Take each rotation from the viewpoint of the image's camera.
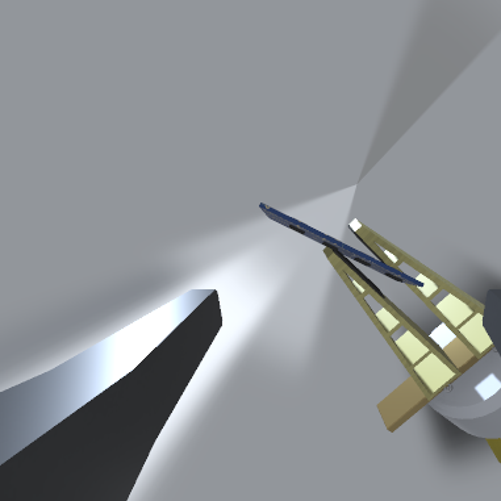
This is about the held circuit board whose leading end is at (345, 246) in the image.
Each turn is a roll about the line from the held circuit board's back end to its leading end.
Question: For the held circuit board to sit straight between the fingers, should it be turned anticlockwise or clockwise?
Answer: Clockwise

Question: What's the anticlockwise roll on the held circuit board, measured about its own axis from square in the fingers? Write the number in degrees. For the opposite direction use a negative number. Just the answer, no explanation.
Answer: 19.9
